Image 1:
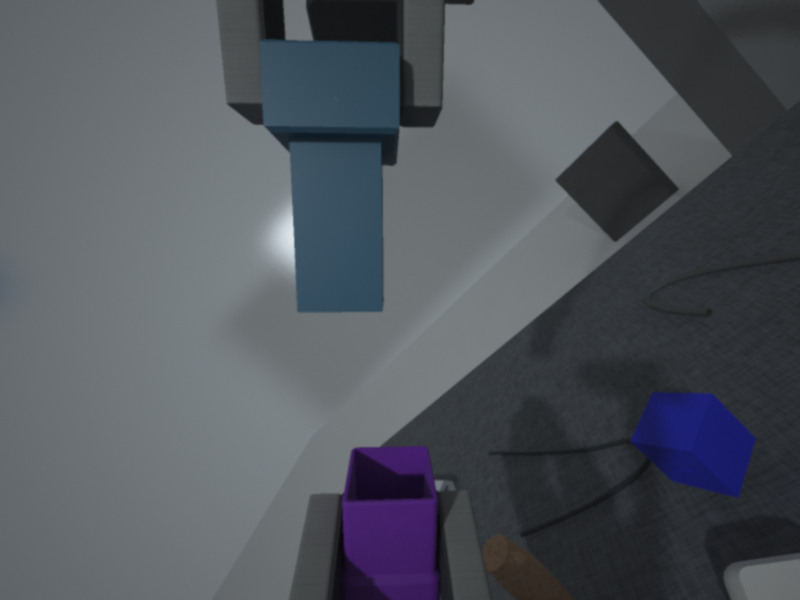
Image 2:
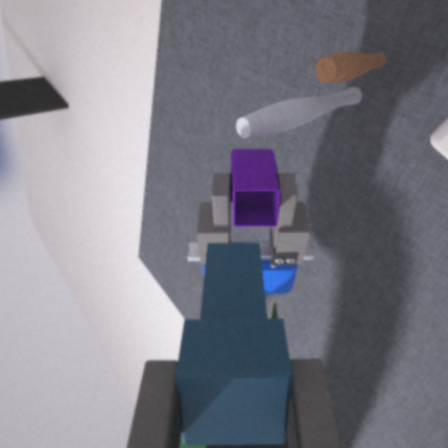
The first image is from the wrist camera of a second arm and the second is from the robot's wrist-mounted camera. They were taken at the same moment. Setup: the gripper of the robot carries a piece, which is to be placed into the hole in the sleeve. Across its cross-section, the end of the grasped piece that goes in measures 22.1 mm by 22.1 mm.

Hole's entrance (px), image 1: (390, 471)
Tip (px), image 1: (345, 306)
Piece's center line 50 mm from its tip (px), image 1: (340, 122)
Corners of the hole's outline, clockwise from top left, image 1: (354, 448), (424, 447), (433, 498), (346, 500)
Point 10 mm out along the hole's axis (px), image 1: (390, 441)
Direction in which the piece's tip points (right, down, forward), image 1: [0.00, 0.99, 0.16]
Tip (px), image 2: (233, 263)
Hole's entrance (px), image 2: (256, 208)
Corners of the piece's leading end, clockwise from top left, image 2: (207, 242), (259, 242), (258, 283), (209, 283)
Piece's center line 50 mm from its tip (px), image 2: (233, 372)
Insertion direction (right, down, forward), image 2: [-0.01, -0.44, 0.90]
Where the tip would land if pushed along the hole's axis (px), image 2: (233, 198)
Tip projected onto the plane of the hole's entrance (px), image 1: (350, 458)
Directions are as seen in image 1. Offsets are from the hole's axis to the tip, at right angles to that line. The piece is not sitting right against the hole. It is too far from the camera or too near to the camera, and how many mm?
Too far from the camera, by 7.6 mm.
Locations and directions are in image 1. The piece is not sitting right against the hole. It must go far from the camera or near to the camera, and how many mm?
Near to the camera, by 7.6 mm.
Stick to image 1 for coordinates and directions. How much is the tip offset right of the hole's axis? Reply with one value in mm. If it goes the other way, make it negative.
-12.3
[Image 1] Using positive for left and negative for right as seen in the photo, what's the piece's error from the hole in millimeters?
+12.3 mm
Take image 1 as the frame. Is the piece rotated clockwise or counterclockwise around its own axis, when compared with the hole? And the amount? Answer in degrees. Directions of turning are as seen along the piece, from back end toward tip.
0.0°
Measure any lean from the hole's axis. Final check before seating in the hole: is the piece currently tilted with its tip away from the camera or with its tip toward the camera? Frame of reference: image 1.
It is tilted with its tip 3.4° toward the camera.
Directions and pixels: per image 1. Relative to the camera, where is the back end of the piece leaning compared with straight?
Away from the camera
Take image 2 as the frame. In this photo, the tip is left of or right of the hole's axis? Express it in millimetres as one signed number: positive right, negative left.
-12.4
